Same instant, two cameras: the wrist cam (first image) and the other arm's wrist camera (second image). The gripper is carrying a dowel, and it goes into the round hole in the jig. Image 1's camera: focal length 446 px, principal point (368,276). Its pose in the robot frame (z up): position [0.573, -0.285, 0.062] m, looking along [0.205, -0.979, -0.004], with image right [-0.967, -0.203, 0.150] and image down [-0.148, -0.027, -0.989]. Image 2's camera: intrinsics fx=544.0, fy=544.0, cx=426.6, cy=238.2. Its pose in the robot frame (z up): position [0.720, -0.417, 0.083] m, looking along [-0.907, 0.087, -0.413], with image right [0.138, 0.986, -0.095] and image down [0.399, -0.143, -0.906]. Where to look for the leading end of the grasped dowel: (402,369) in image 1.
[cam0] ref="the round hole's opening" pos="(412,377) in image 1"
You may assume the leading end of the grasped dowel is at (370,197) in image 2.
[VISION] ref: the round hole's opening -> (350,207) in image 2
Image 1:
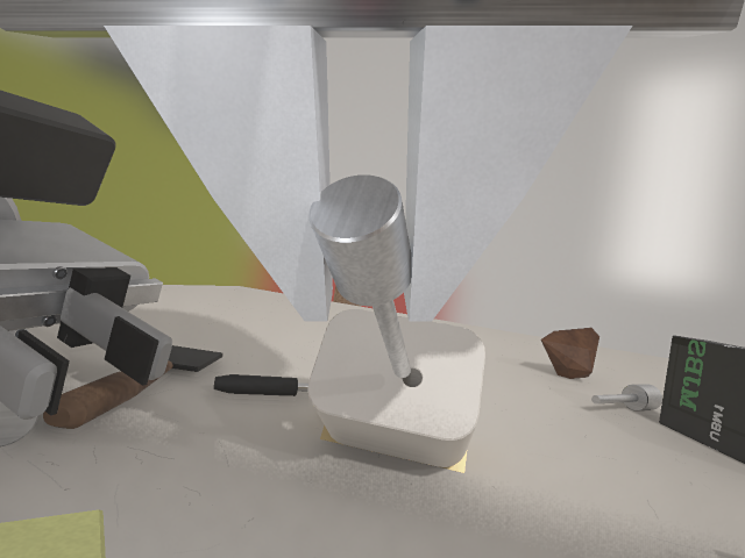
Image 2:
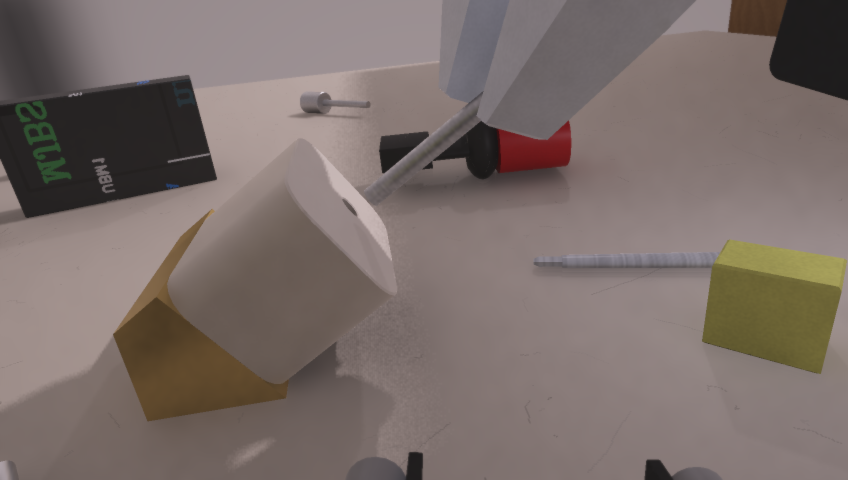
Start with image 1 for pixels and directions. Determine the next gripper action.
Swing the dowel's rear end 5.8° right and 3.1° towards the camera, pivoting on its tip. Move the dowel 2.9 mm right. Then slide it straight in.
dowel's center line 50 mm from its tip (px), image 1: (371,265)
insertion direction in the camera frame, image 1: [0.09, 0.57, 0.82]
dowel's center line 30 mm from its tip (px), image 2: (461,123)
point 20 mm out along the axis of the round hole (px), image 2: (408,158)
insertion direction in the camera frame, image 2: [-0.77, 0.62, 0.15]
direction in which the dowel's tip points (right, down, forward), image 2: [-0.76, 0.59, 0.27]
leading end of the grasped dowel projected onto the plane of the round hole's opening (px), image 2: (352,212)
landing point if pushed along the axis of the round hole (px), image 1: (402,377)
